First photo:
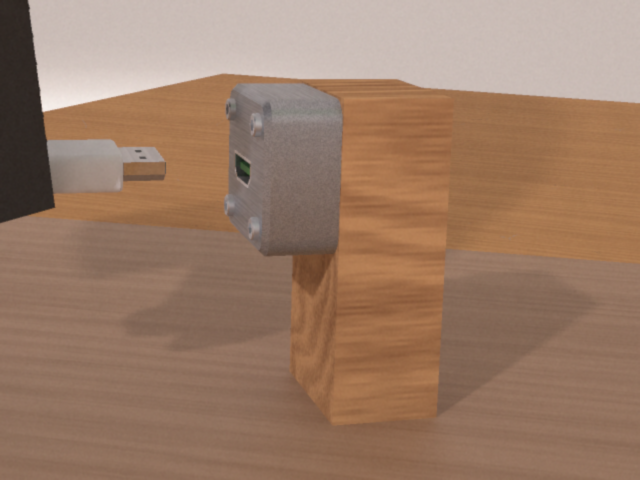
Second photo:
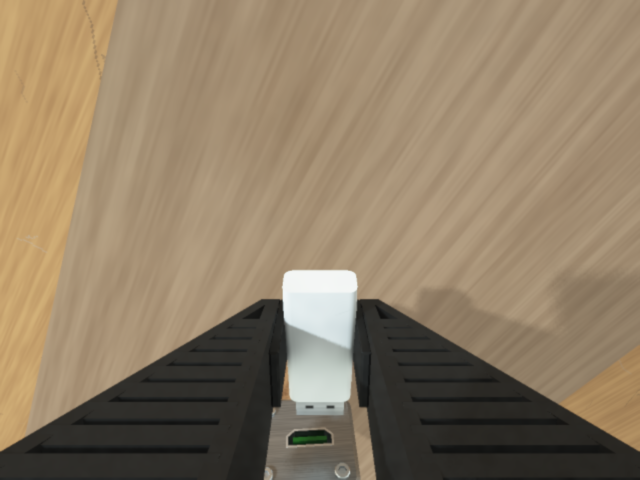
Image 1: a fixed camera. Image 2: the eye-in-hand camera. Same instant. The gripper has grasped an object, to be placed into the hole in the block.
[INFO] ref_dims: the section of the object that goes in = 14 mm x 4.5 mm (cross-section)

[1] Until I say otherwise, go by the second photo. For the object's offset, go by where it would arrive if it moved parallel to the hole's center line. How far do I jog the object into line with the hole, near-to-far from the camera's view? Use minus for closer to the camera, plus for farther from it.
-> +0.7 mm
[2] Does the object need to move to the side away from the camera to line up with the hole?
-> Yes
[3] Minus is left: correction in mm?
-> -3.3 mm
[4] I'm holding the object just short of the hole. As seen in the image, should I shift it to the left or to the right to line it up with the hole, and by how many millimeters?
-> To the left, 3.3 mm
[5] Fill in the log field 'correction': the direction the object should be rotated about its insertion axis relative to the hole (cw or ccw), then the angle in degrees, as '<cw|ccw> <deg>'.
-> ccw 3
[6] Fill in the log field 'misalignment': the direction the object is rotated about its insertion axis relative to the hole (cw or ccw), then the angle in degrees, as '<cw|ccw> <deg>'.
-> cw 3
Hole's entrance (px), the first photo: (242, 169)
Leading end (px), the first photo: (160, 164)
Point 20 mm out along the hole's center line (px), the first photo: (148, 171)
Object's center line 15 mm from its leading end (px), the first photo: (88, 165)
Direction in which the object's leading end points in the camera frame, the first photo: [0.96, -0.03, 0.28]
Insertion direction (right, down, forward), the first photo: [0.96, -0.03, 0.28]
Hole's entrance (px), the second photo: (309, 437)
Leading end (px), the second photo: (320, 408)
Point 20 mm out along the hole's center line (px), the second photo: (308, 400)
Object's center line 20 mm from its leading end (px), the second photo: (320, 365)
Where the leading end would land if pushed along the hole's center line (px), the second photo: (320, 439)
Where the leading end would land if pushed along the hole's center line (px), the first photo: (239, 163)
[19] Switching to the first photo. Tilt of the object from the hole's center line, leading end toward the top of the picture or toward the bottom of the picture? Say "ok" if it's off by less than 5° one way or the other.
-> ok
